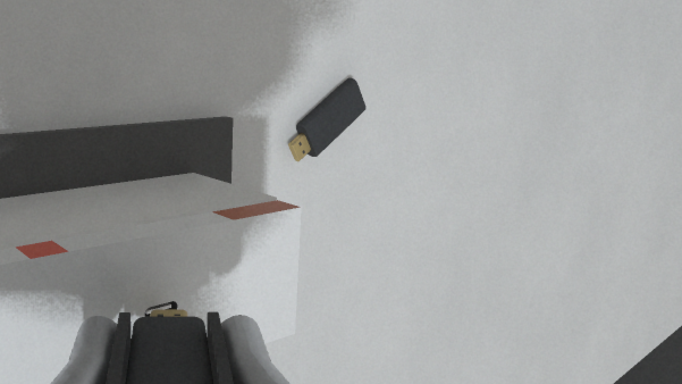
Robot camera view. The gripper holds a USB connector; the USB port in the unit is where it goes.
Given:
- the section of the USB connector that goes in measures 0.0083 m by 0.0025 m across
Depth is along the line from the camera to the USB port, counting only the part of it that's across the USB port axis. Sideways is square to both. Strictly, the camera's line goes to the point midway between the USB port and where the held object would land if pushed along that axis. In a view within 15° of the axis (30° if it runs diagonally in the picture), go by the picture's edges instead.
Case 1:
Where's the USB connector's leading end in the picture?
(168, 314)
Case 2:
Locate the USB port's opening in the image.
(161, 310)
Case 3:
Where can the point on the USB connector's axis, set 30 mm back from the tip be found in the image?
(169, 381)
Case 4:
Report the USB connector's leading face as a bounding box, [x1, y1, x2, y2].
[150, 309, 187, 320]
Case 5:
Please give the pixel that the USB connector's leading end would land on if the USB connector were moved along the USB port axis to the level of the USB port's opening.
(161, 309)
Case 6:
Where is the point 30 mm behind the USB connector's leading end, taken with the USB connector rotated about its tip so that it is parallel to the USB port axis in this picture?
(260, 374)
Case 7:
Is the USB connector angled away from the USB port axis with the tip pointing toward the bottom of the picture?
no
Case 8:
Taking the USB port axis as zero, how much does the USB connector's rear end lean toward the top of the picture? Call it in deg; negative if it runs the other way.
-18
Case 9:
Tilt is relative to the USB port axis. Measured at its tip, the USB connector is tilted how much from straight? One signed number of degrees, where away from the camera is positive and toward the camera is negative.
+28°
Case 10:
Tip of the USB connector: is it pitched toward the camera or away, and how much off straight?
Away, 28°
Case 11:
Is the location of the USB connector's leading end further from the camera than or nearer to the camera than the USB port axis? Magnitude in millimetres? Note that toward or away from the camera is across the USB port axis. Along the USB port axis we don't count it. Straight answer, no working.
nearer, 0.1 mm
